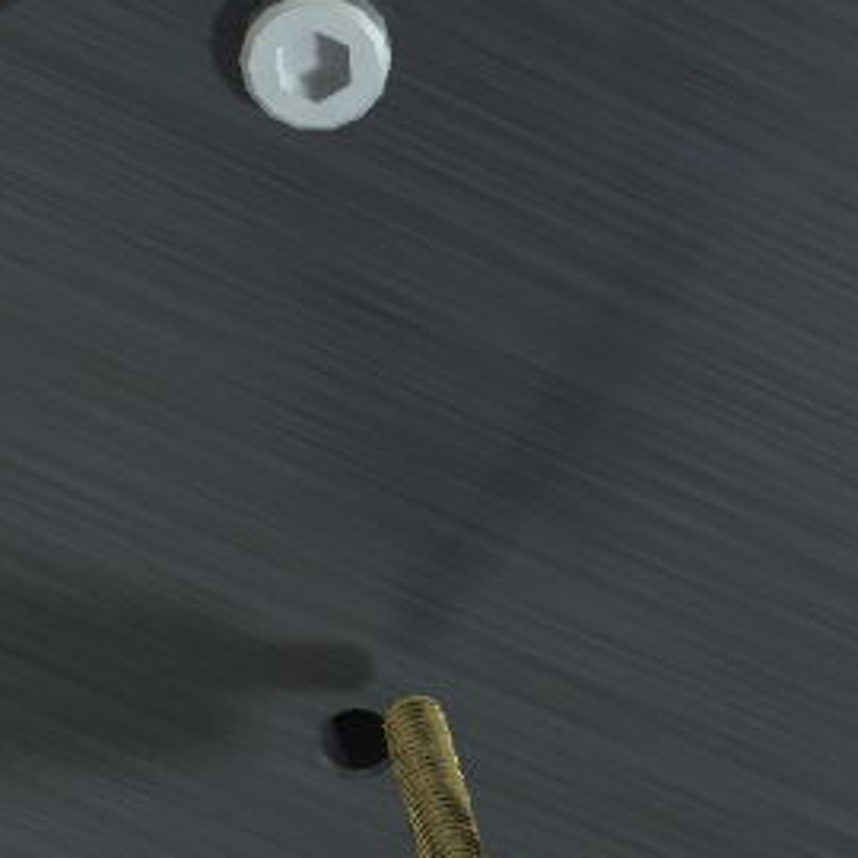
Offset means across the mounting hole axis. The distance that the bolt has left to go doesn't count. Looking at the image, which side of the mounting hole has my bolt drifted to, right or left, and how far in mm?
Right, 2.7 mm
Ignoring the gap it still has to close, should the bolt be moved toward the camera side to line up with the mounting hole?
No
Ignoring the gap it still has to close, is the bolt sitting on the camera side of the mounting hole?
Yes
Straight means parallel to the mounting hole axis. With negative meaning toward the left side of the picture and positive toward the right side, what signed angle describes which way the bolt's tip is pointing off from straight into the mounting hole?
-11°
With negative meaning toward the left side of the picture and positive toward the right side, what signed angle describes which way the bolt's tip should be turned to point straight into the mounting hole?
+11°
